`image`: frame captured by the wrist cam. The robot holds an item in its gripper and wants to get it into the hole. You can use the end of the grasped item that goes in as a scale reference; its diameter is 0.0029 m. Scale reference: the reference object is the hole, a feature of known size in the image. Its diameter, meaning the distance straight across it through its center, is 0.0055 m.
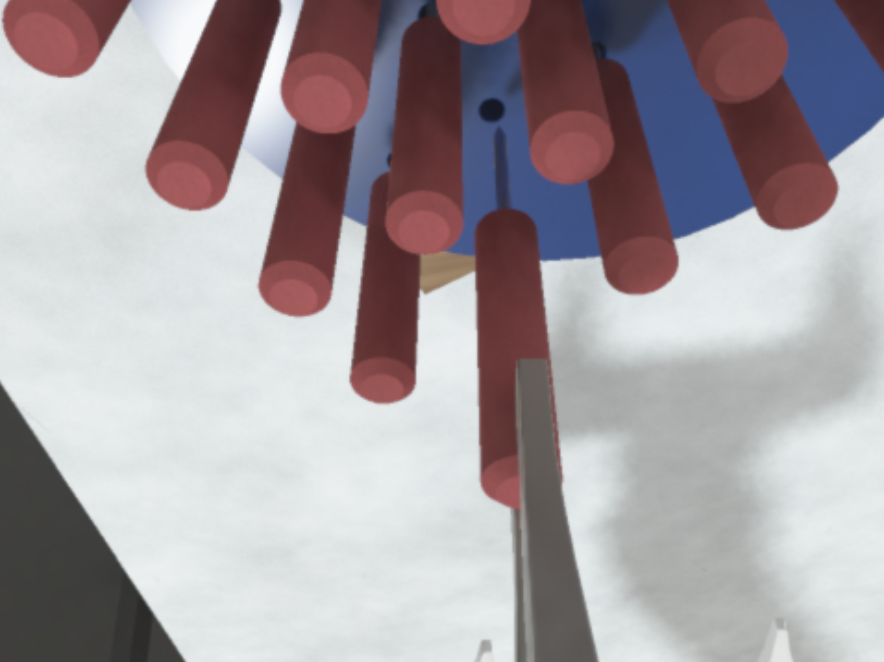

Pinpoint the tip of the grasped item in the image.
(498, 126)
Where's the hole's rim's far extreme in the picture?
(492, 122)
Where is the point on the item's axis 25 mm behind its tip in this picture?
(503, 194)
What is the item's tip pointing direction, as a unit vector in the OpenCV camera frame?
[0.00, -0.72, 0.70]
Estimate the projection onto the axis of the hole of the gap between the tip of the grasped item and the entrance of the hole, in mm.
6.9
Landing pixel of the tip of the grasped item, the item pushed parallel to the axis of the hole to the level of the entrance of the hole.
(497, 110)
